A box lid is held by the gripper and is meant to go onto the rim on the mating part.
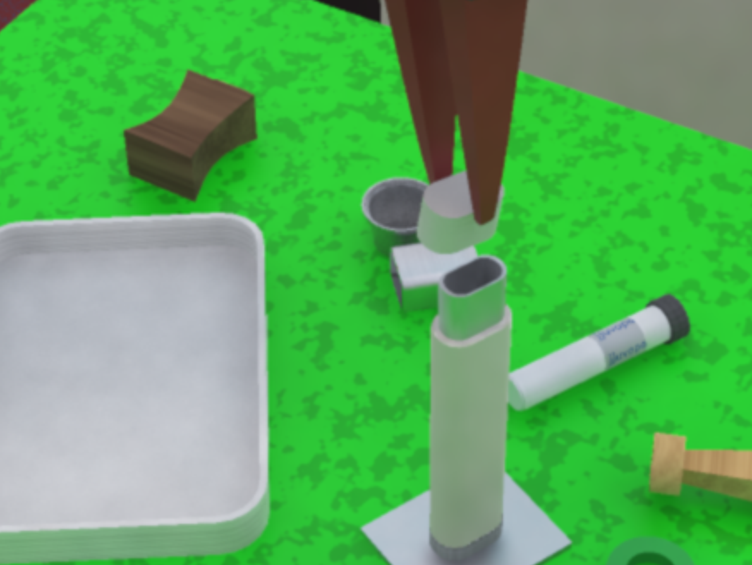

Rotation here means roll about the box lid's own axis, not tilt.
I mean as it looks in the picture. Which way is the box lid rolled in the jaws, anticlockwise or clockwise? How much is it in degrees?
Clockwise, 3.0°
